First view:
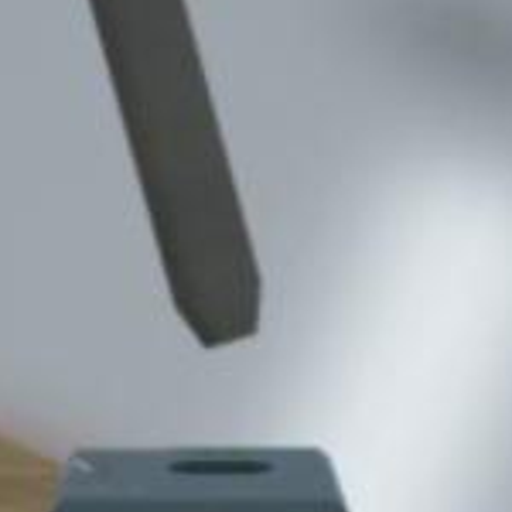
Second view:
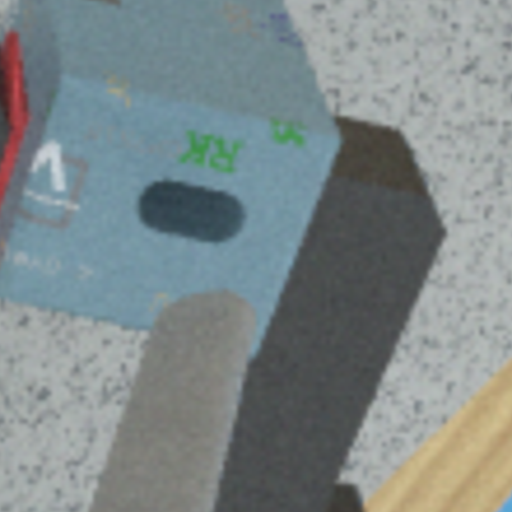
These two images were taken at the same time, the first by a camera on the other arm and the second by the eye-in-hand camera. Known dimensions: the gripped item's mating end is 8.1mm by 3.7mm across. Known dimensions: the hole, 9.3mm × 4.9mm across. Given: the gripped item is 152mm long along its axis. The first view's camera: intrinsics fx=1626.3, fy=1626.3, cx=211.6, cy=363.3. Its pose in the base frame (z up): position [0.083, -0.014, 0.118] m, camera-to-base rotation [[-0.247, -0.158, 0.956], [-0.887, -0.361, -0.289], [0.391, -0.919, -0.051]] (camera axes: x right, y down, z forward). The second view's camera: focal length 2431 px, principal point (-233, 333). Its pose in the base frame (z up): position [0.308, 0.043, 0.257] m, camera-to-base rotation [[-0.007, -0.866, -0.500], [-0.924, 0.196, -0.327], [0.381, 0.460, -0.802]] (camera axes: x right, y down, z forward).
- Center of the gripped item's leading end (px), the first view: (231, 341)
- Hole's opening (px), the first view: (220, 467)
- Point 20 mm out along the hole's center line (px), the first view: (220, 235)
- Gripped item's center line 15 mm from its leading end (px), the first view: (183, 167)
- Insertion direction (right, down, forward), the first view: [0.00, 0.99, 0.16]
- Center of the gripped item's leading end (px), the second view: (210, 304)
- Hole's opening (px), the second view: (191, 211)
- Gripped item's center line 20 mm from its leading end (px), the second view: (182, 400)
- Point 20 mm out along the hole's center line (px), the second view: (223, 331)
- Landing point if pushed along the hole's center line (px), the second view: (192, 238)
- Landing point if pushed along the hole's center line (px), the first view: (231, 473)
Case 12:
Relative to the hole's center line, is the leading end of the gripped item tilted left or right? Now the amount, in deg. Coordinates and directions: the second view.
11 deg right
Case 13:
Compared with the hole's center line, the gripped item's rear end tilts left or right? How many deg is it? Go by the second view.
11 deg left
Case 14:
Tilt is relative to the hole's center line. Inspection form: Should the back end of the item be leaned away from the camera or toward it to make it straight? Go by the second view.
The back end should be leaned 12° away from the camera.
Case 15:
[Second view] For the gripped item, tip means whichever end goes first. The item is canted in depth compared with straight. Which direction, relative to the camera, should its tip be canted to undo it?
Toward the camera
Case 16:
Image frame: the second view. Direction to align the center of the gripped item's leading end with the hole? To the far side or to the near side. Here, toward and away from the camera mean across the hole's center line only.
Near side
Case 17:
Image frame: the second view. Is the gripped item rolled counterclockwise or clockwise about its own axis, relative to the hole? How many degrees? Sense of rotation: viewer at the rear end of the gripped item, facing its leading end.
28 deg counterclockwise
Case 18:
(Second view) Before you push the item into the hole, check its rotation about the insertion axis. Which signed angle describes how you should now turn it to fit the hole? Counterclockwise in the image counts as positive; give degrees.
-28°
